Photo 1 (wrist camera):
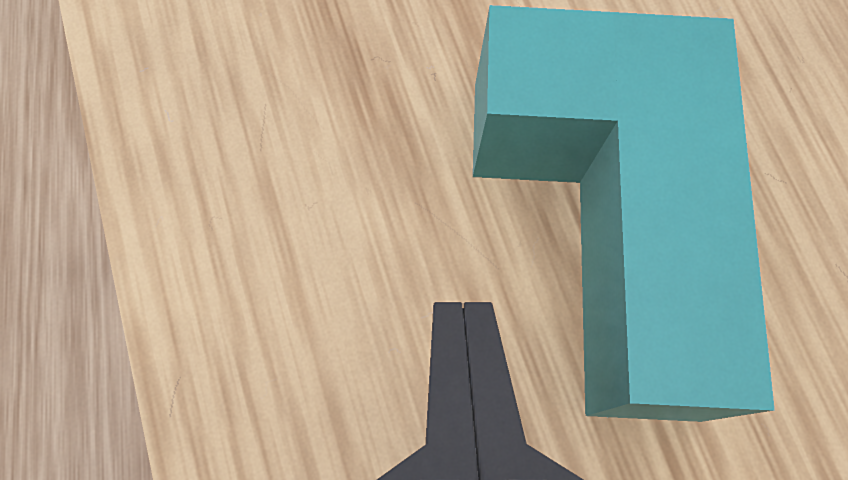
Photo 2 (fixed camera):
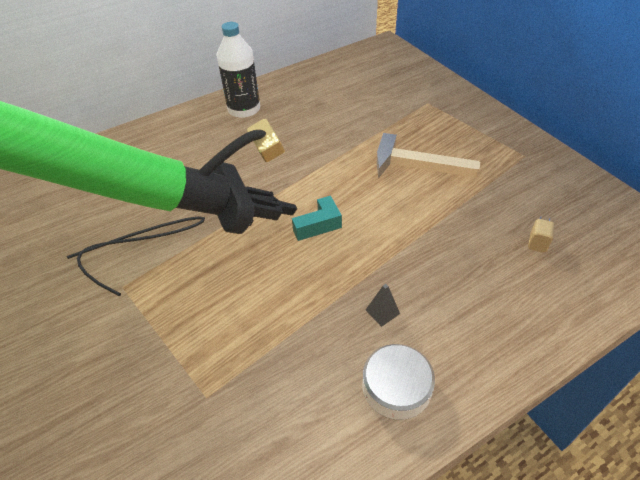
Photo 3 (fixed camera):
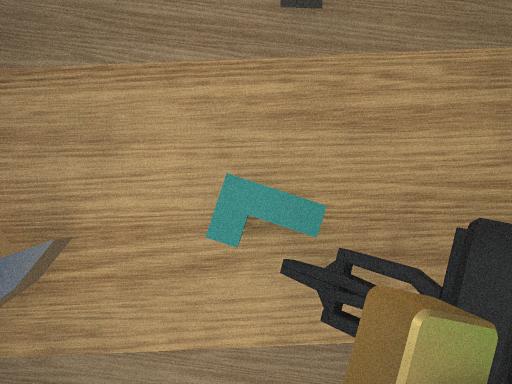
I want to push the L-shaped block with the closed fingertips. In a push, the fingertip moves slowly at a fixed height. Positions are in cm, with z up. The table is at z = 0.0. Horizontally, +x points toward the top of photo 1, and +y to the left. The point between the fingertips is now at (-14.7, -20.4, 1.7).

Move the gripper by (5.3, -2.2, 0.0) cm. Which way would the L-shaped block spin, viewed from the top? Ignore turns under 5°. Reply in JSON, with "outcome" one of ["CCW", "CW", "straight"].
{"outcome": "CW"}

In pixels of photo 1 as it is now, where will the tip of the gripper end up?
(562, 79)

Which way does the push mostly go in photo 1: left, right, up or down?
up

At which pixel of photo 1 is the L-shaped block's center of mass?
(627, 190)

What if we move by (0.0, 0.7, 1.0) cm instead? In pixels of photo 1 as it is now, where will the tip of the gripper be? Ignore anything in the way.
(422, 322)

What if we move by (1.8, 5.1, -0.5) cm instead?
(195, 245)

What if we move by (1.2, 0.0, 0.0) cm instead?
(459, 269)

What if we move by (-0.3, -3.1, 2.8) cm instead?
(691, 319)

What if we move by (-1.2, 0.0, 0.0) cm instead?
(462, 401)
